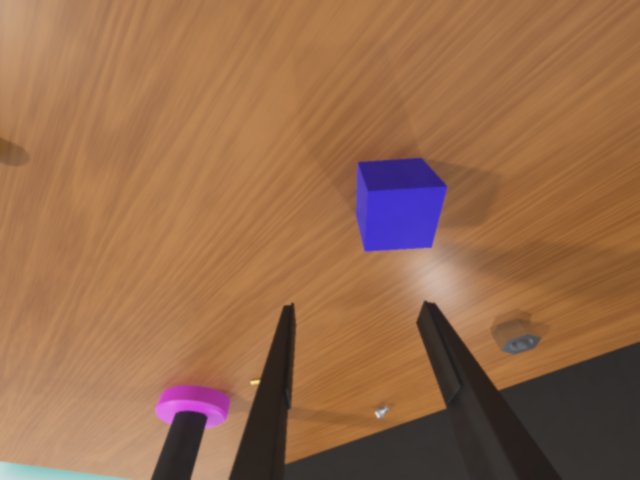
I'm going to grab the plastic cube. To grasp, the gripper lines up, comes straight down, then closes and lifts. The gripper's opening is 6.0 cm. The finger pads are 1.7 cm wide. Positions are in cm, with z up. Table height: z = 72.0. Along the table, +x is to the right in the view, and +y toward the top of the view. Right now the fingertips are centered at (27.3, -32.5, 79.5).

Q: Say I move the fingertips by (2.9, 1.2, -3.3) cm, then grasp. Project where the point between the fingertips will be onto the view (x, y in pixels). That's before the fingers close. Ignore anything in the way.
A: (403, 248)

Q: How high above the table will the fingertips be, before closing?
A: 4.1 cm

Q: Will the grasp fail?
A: Yes
